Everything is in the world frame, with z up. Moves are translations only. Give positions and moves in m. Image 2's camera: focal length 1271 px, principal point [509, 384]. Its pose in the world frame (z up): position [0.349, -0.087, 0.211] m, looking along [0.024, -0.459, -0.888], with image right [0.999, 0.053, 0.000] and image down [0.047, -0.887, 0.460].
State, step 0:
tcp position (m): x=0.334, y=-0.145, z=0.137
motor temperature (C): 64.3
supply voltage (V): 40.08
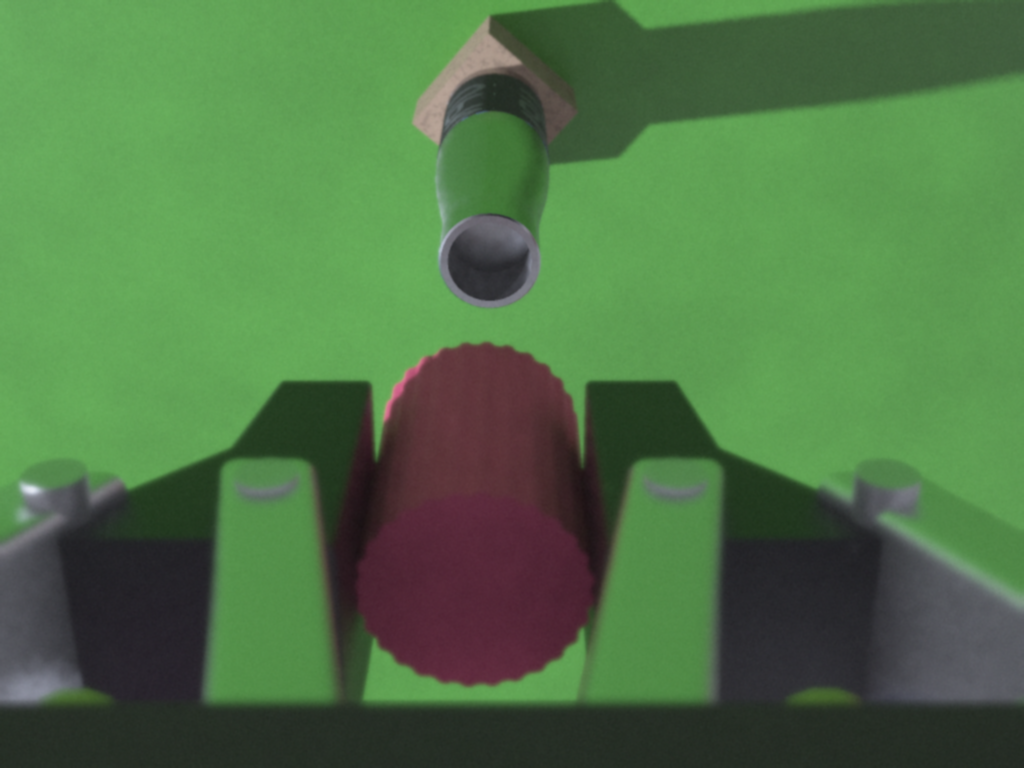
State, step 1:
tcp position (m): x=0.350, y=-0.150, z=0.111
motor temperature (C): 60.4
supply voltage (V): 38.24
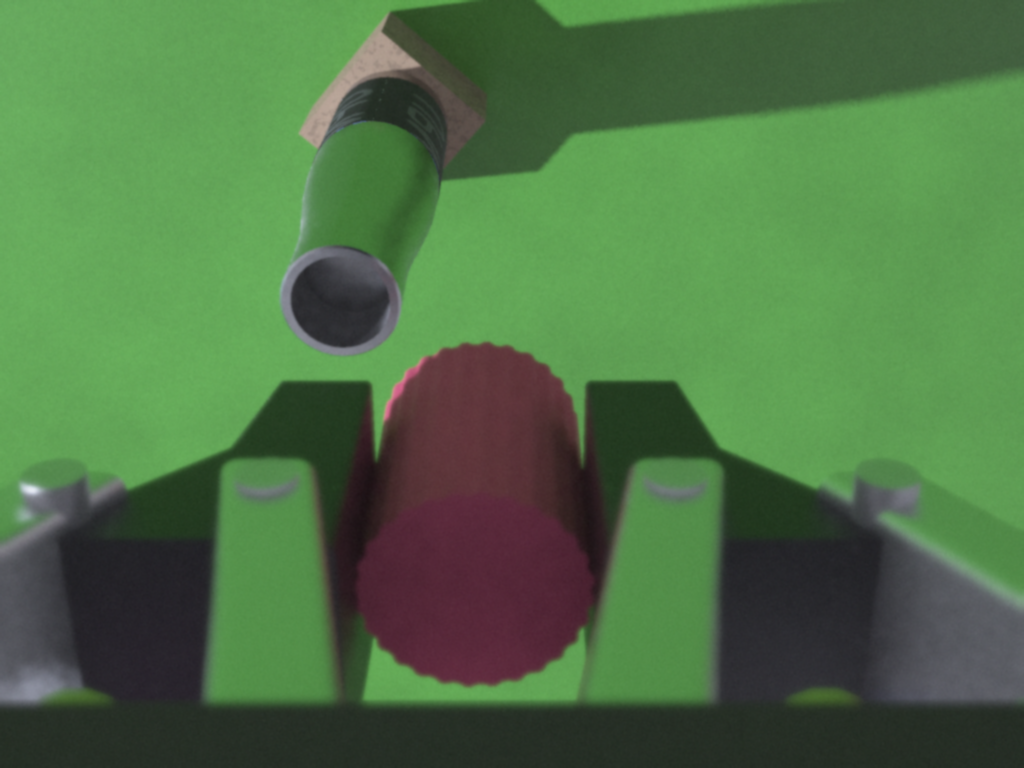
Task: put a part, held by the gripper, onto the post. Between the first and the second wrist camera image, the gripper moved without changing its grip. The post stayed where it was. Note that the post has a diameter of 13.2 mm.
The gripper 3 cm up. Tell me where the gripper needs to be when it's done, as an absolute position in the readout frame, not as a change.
x=0.350, y=-0.150, z=0.141

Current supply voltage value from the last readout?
38.24 V
